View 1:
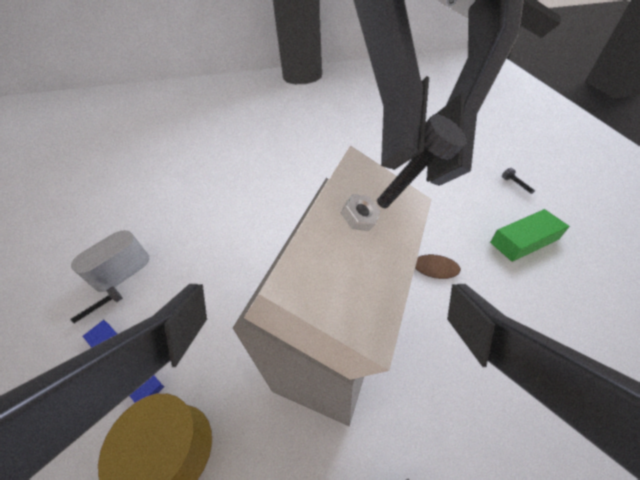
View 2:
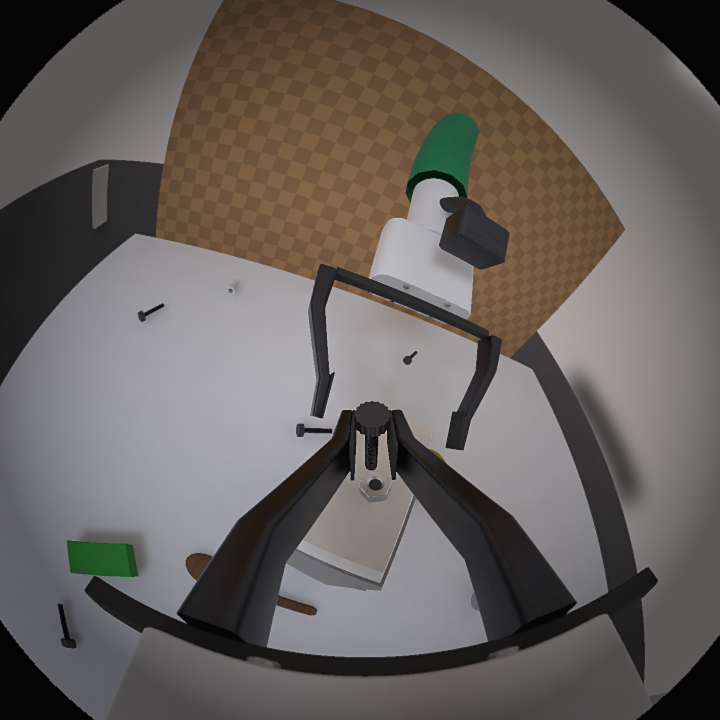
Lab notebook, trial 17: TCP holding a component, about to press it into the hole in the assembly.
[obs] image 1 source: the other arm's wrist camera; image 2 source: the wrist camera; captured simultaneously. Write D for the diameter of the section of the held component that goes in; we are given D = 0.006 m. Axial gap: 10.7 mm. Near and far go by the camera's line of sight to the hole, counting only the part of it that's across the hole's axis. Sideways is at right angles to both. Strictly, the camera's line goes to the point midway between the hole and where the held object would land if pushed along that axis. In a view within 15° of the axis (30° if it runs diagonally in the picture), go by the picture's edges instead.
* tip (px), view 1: [382, 203]
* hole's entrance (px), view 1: [364, 208]
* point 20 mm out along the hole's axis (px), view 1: [389, 180]
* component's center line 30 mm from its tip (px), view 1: [430, 150]
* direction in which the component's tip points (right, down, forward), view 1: [-0.38, 0.51, 0.77]
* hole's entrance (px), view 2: [375, 483]
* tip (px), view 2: [371, 465]
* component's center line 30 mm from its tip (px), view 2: [372, 427]
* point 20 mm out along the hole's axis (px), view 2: [376, 461]
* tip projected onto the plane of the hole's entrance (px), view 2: [370, 477]
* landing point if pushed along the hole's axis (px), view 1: [369, 217]

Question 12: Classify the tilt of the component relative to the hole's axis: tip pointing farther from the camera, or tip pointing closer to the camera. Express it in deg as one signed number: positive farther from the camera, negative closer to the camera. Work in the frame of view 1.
-2

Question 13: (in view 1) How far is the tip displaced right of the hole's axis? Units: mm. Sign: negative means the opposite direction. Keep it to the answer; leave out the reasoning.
+4.2

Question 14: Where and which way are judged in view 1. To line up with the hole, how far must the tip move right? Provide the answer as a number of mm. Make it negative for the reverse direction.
-4.2

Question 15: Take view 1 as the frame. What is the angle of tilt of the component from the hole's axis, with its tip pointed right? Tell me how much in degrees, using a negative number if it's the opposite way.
+1
